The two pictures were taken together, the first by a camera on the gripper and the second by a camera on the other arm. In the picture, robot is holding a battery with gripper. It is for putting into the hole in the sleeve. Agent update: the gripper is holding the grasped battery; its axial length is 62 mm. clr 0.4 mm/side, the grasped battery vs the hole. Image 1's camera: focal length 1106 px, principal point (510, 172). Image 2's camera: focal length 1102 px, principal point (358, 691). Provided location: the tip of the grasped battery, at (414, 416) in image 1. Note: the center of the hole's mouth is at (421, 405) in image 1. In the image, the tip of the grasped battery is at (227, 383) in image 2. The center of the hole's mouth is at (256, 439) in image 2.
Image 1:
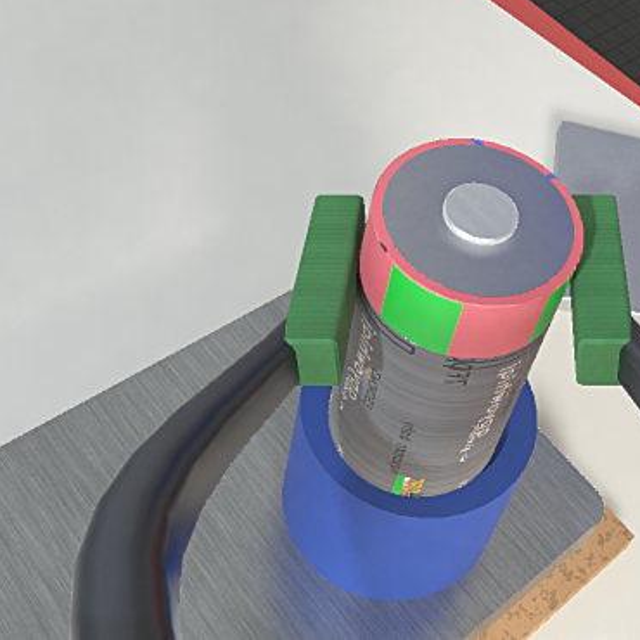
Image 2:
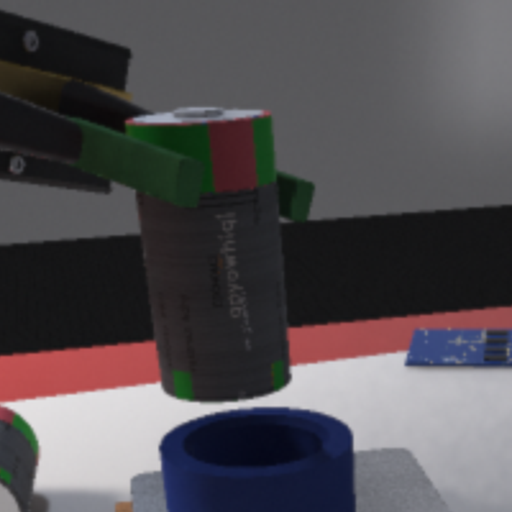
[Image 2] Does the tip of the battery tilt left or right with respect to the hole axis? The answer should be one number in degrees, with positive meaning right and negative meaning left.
1

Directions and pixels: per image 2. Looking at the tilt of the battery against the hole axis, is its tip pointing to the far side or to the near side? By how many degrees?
Near side, 1 degree

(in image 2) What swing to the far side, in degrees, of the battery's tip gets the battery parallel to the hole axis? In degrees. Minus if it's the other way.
1

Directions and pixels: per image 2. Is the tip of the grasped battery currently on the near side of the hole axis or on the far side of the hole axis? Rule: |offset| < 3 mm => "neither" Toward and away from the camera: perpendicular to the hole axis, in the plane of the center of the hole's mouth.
Far side

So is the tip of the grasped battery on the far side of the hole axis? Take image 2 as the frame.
Yes
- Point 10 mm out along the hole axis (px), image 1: (430, 378)
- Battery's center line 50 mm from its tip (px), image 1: (465, 259)
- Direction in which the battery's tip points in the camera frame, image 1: [-0.22, 0.66, 0.72]
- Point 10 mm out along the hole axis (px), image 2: (253, 401)
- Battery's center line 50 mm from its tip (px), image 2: (204, 169)
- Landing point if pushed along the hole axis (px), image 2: (231, 429)
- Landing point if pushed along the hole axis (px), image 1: (404, 448)
